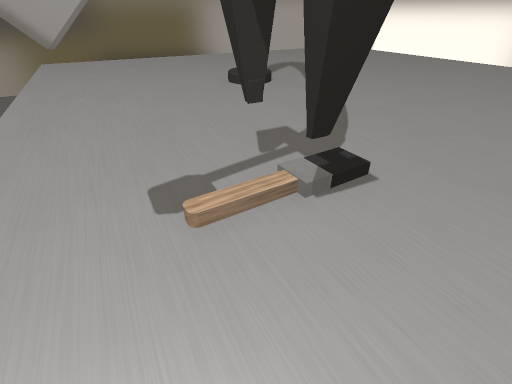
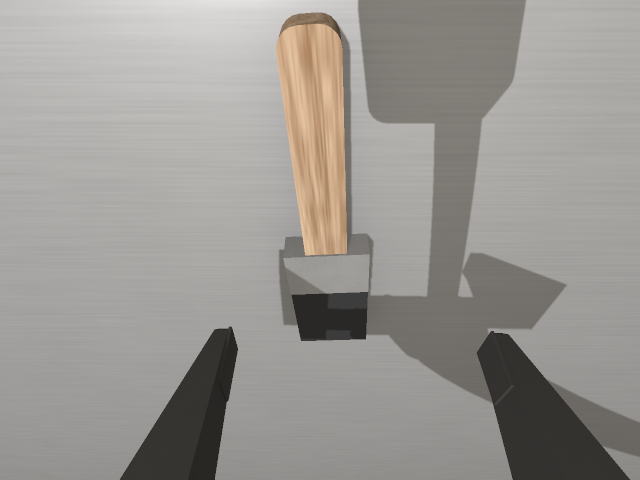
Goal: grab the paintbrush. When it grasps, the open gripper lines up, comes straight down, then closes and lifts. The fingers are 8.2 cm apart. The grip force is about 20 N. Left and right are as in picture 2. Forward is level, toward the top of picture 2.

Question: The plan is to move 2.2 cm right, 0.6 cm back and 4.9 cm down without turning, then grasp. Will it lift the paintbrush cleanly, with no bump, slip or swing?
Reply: No.
